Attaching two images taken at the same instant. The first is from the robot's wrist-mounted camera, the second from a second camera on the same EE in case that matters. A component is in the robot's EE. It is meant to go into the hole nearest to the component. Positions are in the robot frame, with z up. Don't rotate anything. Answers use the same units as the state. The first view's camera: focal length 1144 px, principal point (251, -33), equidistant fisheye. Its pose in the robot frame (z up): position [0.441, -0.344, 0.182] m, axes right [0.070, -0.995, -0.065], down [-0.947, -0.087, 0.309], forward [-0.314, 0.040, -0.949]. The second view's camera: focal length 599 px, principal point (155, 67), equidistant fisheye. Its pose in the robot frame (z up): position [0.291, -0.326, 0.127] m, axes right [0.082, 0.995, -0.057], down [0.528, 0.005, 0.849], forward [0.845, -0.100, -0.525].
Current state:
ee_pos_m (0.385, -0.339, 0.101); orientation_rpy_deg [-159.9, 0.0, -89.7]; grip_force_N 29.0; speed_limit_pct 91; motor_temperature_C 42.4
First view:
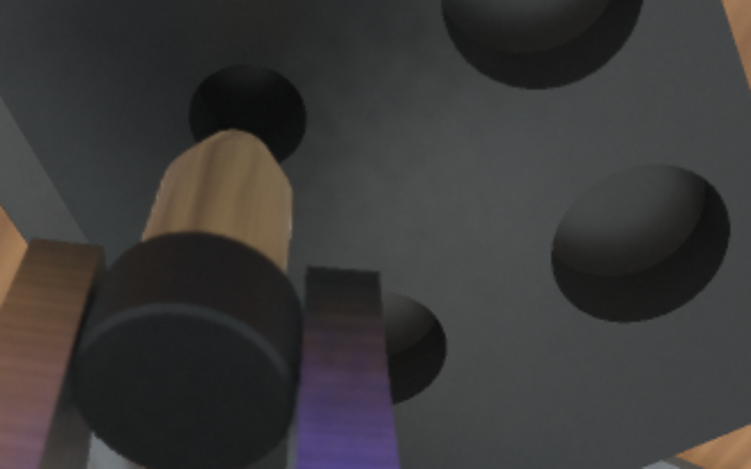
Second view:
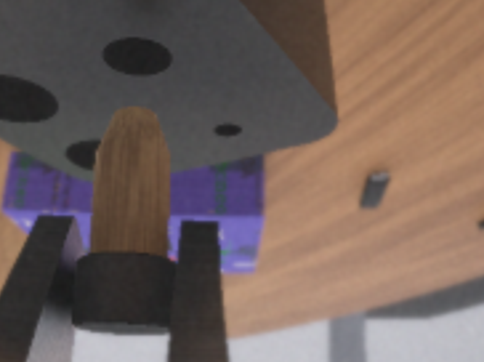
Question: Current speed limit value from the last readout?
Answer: 91%
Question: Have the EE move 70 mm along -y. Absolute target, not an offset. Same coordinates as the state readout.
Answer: (0.385, -0.409, 0.101)
